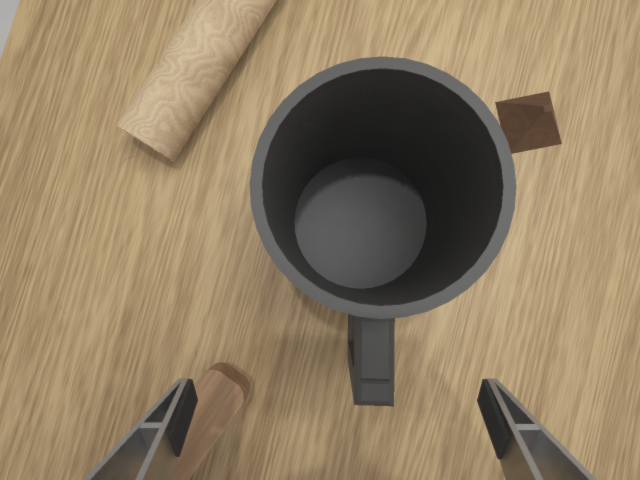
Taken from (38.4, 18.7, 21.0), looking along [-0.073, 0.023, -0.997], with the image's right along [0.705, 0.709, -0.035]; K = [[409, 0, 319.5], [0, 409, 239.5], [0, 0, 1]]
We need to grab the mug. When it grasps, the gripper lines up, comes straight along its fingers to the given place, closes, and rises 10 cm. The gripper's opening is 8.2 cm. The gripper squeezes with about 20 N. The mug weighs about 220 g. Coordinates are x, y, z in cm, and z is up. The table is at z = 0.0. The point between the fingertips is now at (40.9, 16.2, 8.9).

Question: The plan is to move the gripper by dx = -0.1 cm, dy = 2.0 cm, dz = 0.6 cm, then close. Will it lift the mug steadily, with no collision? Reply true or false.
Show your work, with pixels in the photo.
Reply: Open fingertips: (234, 342) and (534, 341)
Their height above the table: 9.5 cm
Way in: clear.
Between the pads: nothing. They close 0.6 cm short of it.
Answer: false
